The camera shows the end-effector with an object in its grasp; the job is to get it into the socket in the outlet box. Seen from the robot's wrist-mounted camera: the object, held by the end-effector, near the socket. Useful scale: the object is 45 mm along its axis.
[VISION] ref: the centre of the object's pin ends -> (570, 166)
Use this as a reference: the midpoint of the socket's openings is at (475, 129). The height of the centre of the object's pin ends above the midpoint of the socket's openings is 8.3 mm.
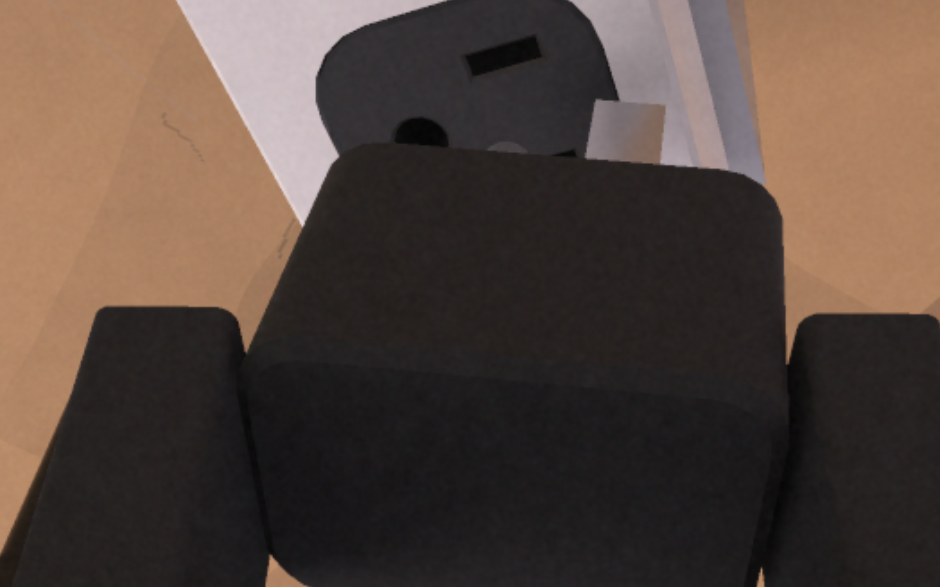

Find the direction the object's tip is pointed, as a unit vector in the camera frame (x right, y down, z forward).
[0.13, -0.71, 0.69]
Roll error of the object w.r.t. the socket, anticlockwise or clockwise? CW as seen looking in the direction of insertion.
Clockwise
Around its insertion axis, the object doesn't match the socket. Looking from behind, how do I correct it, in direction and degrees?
Counter-clockwise by 19°
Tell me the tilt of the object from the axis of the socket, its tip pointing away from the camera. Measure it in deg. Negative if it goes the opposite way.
3
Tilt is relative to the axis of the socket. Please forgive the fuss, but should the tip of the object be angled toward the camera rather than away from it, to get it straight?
Yes
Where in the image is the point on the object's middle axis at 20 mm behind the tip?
(546, 291)
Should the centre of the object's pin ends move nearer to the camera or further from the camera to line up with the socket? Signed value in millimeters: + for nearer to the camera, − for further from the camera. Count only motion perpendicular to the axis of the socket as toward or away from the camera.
-2.4
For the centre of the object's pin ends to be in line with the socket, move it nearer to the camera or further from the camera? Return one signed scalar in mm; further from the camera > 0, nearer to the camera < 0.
2.4
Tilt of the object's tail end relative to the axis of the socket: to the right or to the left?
Left
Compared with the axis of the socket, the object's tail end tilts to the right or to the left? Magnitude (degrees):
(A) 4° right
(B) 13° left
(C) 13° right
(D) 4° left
D
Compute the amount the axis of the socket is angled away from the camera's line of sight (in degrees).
33
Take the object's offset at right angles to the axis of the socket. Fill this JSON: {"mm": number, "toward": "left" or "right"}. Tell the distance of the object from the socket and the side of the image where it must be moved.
{"mm": 9.4, "toward": "left"}
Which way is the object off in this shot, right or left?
It's off to the right.
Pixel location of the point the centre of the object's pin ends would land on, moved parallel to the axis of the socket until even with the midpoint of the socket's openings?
(573, 118)
